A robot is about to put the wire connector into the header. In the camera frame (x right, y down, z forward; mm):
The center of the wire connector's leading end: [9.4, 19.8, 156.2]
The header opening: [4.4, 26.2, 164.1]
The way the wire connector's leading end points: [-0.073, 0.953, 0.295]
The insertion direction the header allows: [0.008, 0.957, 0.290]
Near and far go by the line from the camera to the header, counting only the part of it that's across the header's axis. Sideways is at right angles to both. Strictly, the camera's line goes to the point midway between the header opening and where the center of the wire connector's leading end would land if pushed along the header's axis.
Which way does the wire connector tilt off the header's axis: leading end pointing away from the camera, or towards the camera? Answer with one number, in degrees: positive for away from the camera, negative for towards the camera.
0

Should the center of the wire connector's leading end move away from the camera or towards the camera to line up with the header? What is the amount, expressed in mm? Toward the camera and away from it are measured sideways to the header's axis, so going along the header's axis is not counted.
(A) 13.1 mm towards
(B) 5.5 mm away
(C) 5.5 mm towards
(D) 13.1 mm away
B

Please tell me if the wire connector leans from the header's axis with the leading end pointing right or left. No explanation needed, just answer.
Left

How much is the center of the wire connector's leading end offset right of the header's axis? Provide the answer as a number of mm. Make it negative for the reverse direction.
5.3
